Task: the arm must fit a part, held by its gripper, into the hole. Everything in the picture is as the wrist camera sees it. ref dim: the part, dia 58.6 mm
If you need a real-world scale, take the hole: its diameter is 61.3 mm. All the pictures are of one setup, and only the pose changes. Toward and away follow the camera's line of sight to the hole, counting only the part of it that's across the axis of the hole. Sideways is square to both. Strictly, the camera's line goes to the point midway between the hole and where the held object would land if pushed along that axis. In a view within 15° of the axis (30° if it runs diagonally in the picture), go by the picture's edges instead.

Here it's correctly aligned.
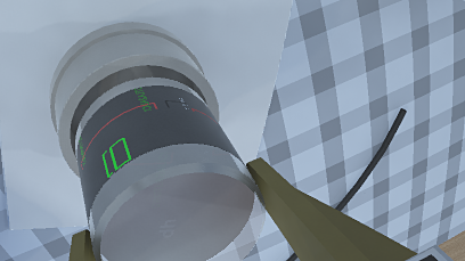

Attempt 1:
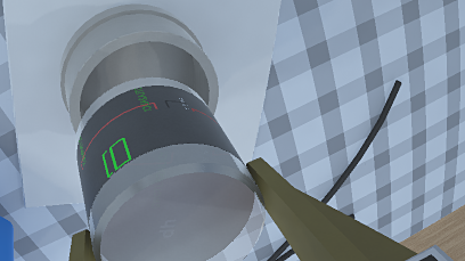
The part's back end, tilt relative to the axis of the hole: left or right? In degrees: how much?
0 deg

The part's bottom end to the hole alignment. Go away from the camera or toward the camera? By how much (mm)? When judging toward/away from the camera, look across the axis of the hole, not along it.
Toward, 0.2 mm

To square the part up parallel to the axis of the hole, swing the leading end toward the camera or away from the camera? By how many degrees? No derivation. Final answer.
0 deg

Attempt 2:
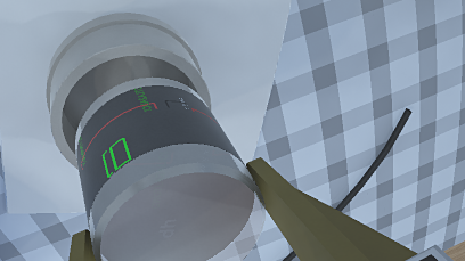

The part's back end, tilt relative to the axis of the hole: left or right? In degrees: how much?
Right, 4 deg

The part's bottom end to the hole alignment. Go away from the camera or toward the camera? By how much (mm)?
Toward, 3.0 mm

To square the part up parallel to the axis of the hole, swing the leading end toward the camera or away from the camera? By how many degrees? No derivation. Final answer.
0 deg

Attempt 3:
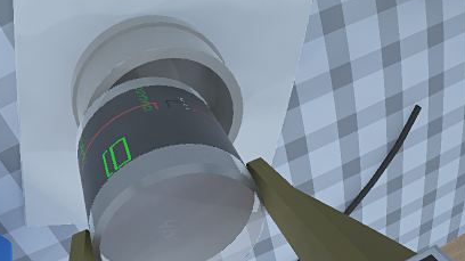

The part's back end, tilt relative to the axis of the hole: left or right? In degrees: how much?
0 deg

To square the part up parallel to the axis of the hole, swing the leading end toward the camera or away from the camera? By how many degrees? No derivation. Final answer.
0 deg

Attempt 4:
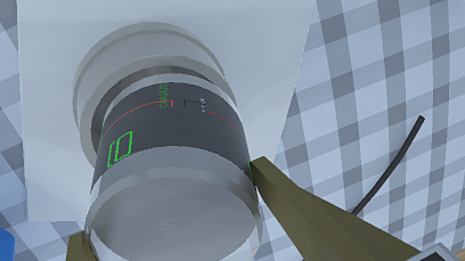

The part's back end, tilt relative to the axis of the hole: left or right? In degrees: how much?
Left, 11 deg

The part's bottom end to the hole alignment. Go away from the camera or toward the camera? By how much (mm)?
Away, 2.6 mm

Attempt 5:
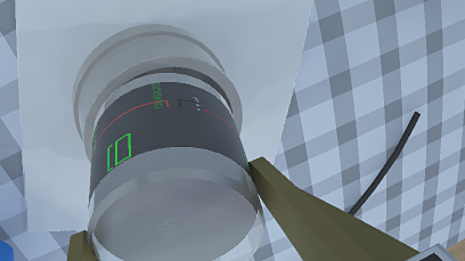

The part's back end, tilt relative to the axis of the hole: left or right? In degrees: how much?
Left, 10 deg

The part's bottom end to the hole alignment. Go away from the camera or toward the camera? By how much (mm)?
Away, 3.8 mm
